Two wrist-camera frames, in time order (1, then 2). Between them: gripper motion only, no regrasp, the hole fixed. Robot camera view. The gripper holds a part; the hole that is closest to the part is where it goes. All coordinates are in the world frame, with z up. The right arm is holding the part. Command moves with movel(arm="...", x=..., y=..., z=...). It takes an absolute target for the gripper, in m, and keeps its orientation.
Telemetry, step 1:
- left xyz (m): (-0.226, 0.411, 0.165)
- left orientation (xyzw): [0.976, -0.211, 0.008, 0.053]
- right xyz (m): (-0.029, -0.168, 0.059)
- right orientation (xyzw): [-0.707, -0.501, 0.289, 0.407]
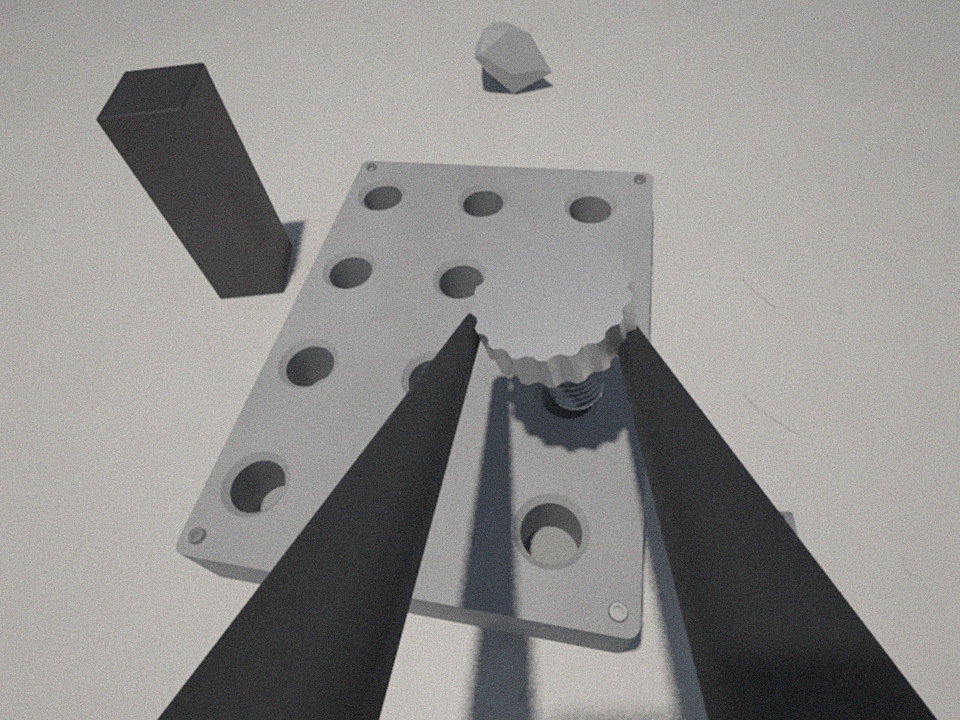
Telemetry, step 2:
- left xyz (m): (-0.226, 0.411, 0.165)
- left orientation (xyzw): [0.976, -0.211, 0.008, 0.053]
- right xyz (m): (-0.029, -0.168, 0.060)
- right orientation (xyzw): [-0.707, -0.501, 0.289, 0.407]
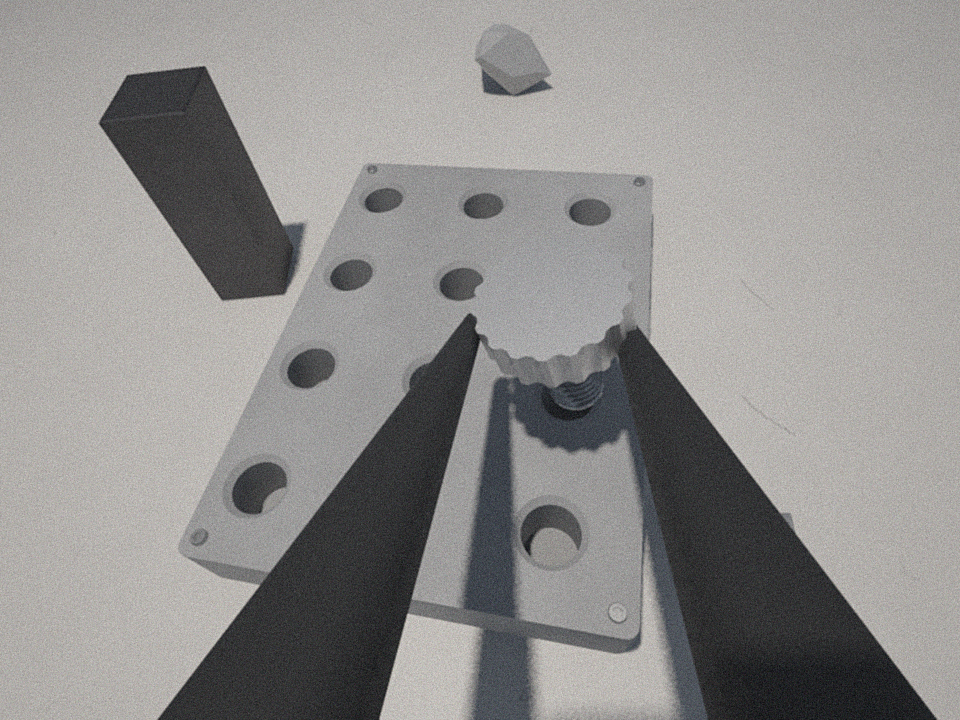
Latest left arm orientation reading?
[0.976, -0.211, 0.008, 0.053]
